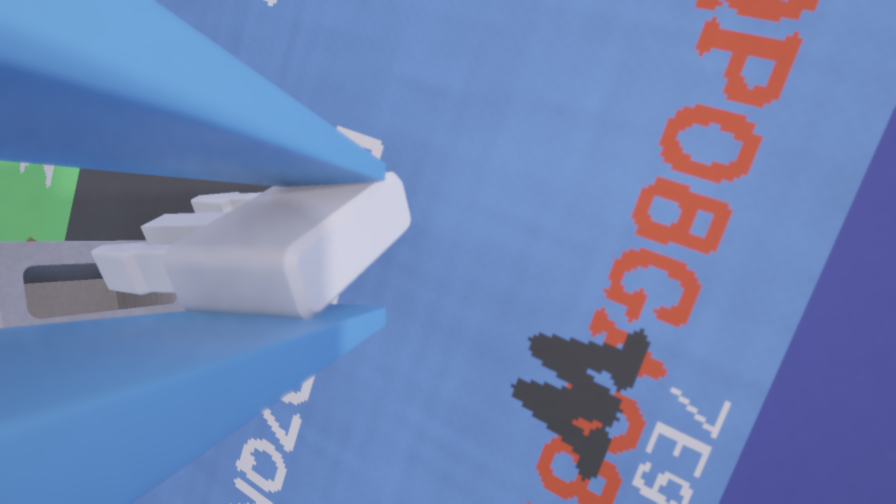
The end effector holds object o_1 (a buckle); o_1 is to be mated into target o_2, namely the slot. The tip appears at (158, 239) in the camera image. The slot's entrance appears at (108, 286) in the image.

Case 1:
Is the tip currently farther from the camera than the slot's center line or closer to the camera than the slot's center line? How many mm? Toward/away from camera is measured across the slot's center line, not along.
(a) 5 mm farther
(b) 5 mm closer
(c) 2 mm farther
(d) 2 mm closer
c
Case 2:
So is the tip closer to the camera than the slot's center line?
No
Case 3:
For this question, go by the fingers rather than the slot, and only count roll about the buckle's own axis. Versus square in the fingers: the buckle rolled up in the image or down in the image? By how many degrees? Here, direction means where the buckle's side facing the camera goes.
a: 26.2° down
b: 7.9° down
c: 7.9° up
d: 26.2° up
a
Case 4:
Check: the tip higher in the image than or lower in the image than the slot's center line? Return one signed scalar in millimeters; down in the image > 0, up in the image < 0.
-5
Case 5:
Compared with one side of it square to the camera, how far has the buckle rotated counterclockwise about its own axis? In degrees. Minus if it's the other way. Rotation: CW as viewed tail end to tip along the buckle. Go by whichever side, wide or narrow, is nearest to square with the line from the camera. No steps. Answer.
25.4
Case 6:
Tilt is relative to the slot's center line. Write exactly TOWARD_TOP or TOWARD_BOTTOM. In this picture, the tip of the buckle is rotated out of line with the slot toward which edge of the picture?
TOWARD_TOP
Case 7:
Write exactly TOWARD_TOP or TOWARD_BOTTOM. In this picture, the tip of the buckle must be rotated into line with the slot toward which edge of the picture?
TOWARD_BOTTOM
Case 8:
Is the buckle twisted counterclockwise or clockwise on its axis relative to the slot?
Counterclockwise
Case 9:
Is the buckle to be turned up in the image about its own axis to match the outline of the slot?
Yes
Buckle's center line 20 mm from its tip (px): (259, 238)
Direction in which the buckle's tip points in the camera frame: [-0.90, 0.00, 0.43]
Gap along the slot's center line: 12 mm
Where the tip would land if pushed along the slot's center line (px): (108, 256)
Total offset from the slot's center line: 5 mm
